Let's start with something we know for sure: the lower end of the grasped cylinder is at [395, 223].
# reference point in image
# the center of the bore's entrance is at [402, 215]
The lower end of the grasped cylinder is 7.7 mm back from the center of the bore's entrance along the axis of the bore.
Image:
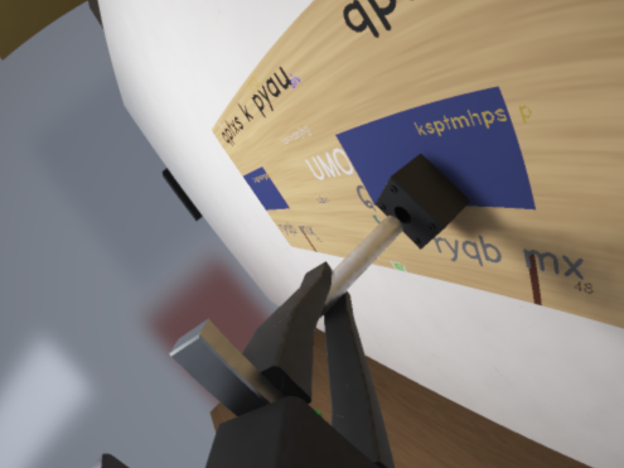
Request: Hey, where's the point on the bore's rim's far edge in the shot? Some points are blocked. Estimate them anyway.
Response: [398, 219]
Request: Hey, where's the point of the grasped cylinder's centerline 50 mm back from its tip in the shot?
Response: [338, 281]
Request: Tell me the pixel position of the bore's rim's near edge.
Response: [407, 211]
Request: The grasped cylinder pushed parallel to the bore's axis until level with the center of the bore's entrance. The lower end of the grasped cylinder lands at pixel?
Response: [403, 215]
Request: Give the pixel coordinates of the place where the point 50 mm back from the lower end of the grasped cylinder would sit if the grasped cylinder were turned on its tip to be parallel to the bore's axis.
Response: [333, 280]
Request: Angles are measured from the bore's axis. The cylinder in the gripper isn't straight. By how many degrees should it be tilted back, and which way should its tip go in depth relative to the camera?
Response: 4°, tip toward the camera
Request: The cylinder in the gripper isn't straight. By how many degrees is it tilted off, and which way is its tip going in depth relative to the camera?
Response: 4°, tip away from the camera
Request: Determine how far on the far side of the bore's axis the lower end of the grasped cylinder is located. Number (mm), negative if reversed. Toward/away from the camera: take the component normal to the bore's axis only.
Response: -0.5
